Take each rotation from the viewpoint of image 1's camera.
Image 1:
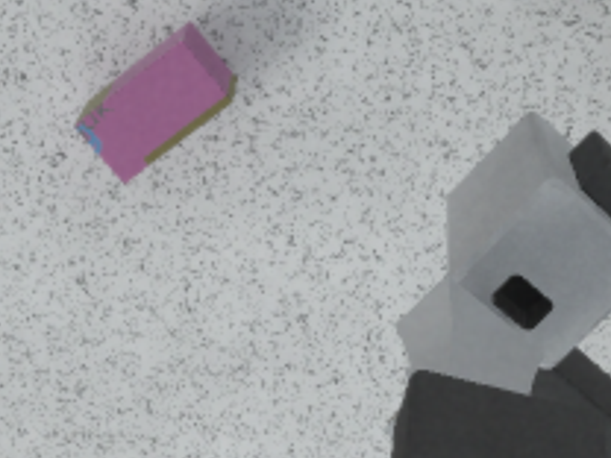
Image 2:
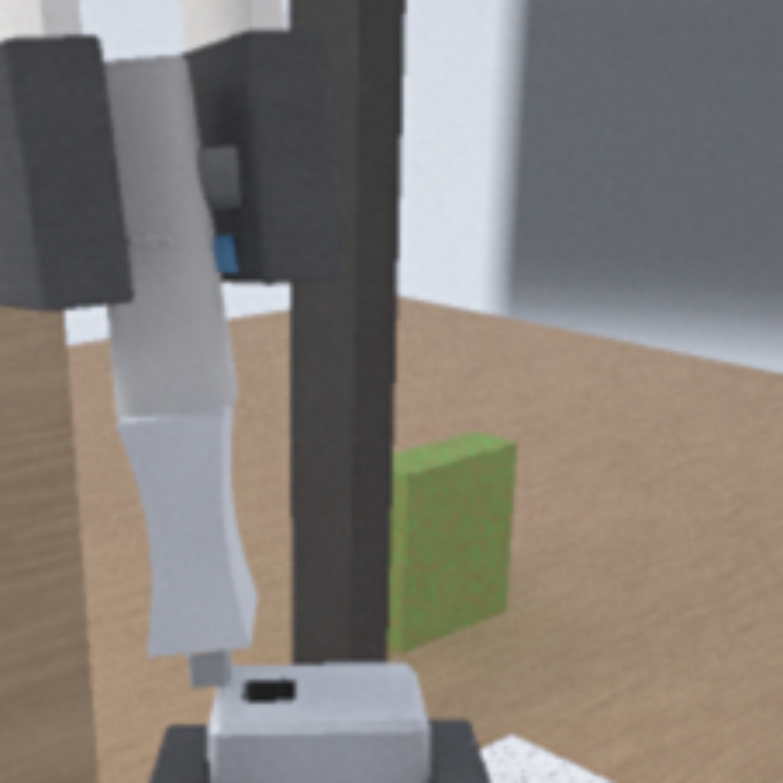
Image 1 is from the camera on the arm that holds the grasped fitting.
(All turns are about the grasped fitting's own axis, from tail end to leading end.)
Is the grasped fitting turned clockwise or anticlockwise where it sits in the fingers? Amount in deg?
clockwise, 26.8°

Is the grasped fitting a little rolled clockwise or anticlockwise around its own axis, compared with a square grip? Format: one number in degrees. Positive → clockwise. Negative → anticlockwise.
26.8
